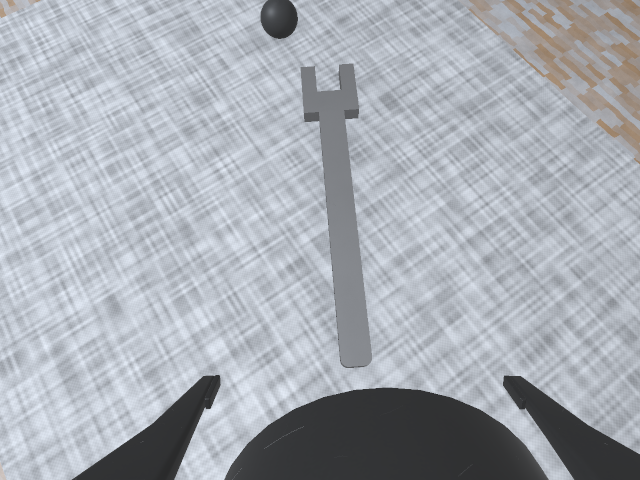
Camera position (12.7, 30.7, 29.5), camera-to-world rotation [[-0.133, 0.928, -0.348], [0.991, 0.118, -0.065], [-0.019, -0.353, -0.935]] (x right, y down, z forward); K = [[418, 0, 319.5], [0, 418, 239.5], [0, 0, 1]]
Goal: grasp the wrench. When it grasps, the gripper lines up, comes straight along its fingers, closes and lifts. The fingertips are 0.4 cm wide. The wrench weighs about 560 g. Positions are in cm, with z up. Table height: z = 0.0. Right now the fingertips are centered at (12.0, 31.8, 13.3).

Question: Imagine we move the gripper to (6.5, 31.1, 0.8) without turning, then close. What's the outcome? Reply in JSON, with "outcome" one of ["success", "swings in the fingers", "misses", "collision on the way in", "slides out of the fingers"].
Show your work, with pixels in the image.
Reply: Open fingertips: (270, 304) and (419, 303)
Their height above the table: 0.8 cm
Way in: clear.
The fingers overlap it by 0.6 cm from their tips.
Width at the pads: 2.0 cm
Once gripped, the pads press on it head-on.
Weight: about 560 g
Center of mass: (338, 185)
That's more twist than the pads can resist.
Answer: {"outcome": "swings in the fingers"}

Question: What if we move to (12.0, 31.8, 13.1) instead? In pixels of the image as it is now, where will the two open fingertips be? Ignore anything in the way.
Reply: (222, 379) and (500, 380)

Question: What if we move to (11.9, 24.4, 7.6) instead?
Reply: (105, 362) and (307, 362)

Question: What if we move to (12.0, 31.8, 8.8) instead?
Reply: (243, 383) and (465, 383)

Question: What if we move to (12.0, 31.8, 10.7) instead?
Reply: (235, 382) and (478, 382)

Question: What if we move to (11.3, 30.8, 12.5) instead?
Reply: (204, 359) and (467, 359)

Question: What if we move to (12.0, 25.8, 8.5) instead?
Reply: (124, 366) and (336, 366)

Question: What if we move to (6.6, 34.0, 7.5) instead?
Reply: (307, 285) and (500, 285)
